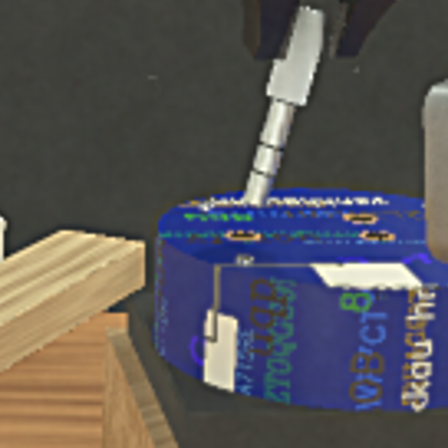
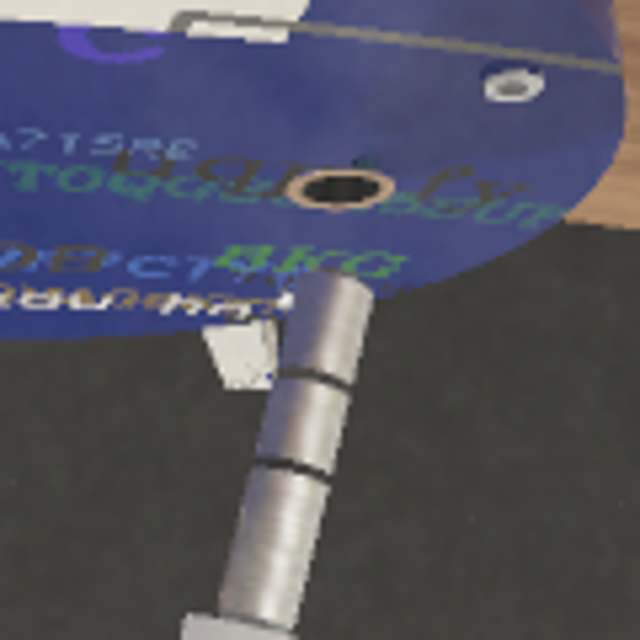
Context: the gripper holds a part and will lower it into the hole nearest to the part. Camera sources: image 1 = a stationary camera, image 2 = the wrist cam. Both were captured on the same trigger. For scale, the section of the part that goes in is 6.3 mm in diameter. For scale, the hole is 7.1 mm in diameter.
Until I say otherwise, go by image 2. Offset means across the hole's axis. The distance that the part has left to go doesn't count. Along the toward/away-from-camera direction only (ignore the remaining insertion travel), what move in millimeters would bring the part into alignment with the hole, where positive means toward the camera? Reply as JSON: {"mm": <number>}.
{"mm": -4}
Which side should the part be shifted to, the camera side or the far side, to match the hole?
The far side, 4 mm.
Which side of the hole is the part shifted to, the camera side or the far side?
The camera side, 4 mm.
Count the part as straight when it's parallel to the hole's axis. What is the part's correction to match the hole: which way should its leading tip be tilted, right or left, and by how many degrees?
Left, 15 degrees
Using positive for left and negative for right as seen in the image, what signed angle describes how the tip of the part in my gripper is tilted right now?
-15°
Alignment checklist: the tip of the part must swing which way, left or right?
left
